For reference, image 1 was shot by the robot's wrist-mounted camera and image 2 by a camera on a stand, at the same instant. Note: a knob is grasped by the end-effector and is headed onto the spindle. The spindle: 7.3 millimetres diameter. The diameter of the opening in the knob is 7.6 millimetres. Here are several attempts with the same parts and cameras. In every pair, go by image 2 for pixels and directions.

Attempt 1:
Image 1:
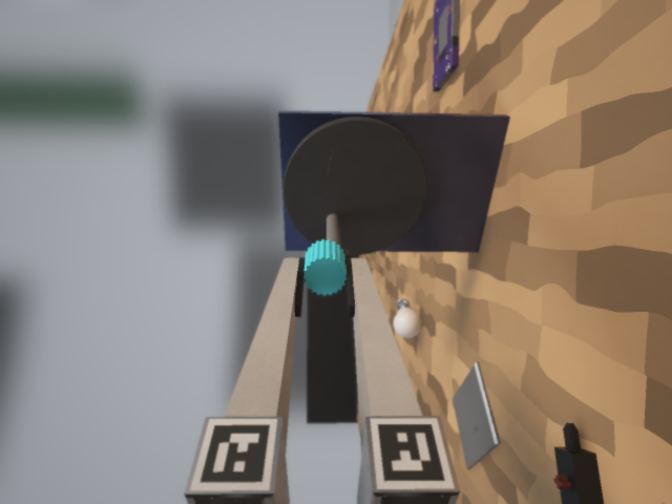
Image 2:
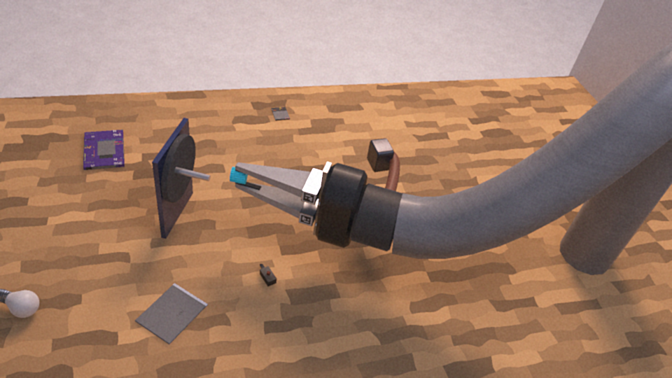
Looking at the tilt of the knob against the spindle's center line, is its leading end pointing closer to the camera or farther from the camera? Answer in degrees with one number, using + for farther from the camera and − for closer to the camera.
-4
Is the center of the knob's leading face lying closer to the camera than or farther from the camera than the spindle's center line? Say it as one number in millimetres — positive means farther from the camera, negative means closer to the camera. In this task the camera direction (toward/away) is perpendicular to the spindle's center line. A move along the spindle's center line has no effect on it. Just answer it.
5.0
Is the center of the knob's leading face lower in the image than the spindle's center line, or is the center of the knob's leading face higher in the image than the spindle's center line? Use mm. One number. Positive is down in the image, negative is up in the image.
-11.2

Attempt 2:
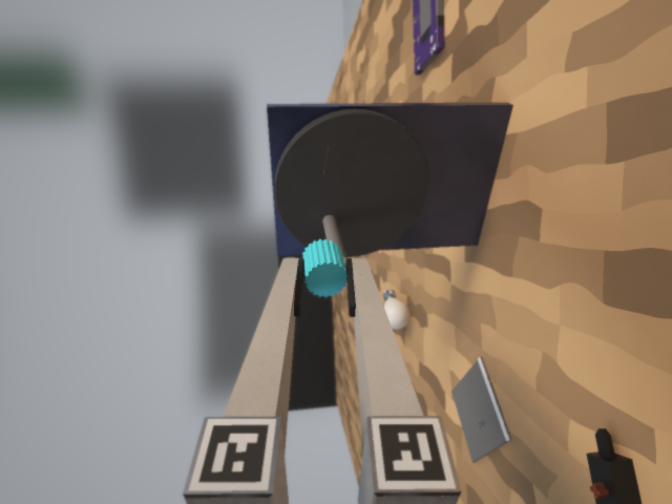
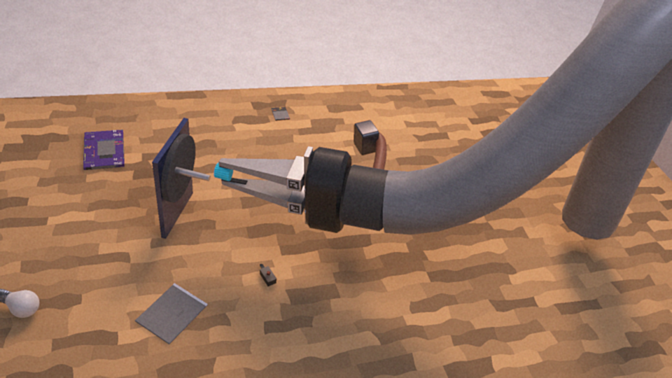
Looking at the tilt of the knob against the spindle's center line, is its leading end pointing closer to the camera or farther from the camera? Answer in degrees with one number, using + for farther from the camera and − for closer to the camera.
0
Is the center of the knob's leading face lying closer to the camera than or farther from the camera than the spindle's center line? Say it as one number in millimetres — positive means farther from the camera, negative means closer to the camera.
-0.6
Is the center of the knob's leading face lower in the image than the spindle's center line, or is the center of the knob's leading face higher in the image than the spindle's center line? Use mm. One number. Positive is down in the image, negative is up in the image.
-11.5

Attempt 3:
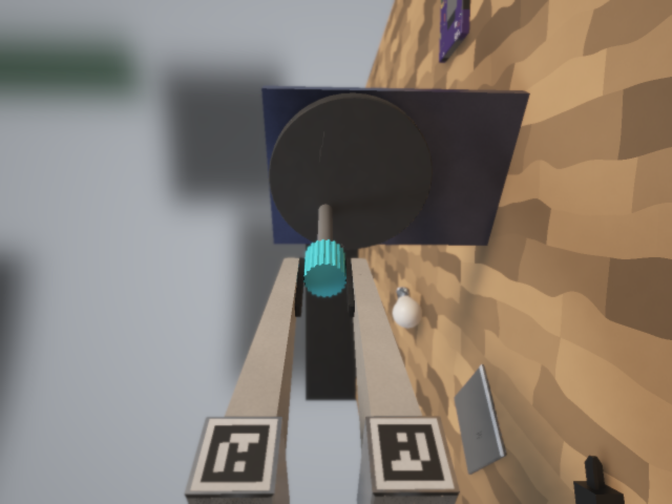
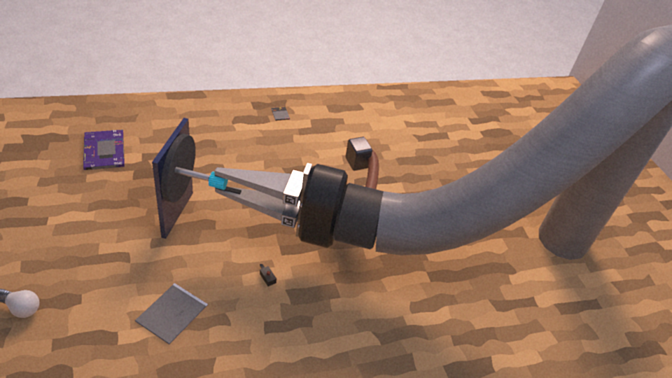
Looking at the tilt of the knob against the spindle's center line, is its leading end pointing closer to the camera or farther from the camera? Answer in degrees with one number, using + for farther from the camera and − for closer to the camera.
0
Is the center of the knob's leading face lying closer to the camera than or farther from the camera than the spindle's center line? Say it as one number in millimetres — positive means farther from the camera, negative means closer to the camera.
0.0
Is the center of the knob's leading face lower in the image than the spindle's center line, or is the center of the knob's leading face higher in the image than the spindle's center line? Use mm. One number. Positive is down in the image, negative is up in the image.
0.0

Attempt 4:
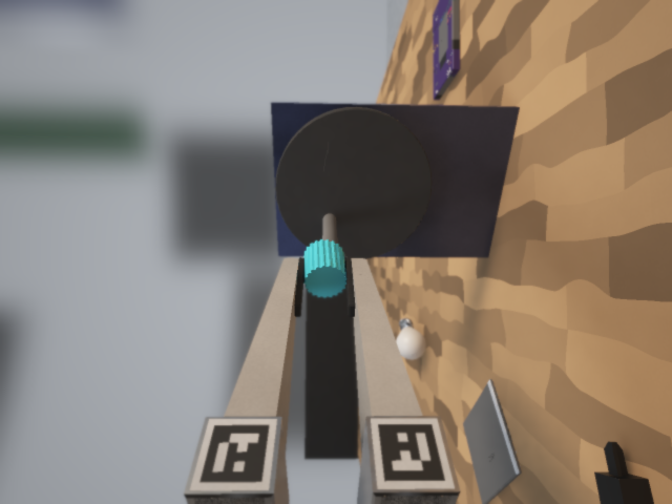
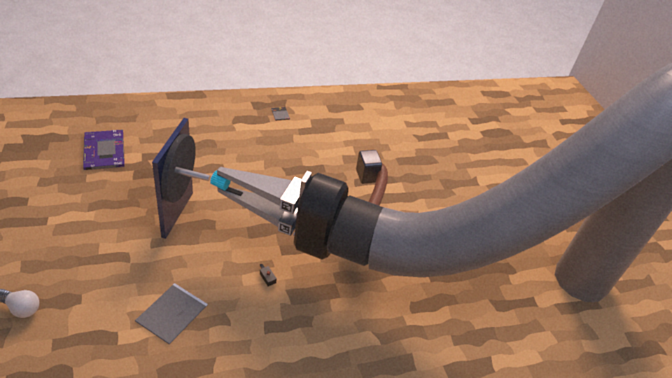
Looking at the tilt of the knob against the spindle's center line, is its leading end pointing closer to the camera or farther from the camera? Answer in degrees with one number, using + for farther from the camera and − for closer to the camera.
6
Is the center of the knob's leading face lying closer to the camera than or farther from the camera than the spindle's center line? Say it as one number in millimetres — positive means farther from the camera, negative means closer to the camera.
-1.3
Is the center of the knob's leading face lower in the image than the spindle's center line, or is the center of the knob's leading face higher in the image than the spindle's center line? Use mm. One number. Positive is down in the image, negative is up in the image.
-2.7
